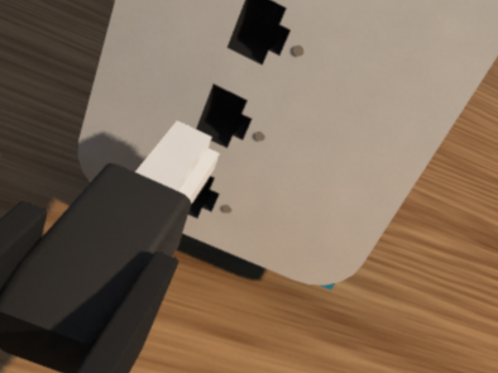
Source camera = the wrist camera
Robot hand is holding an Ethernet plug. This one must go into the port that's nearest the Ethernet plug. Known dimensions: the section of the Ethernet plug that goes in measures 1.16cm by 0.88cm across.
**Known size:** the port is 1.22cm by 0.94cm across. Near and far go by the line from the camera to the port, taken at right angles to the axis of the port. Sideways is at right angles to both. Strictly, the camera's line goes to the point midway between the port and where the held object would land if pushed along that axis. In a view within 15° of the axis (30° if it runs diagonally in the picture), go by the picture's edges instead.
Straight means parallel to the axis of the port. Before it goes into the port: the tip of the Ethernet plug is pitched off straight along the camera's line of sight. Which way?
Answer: Toward the lens

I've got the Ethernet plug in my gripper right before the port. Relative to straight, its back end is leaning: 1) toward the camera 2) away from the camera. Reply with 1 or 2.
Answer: 2

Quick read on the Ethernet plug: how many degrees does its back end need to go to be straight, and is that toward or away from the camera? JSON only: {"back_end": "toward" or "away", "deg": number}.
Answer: {"back_end": "toward", "deg": 17}

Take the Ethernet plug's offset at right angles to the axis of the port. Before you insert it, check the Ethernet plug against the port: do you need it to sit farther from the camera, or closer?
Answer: Closer
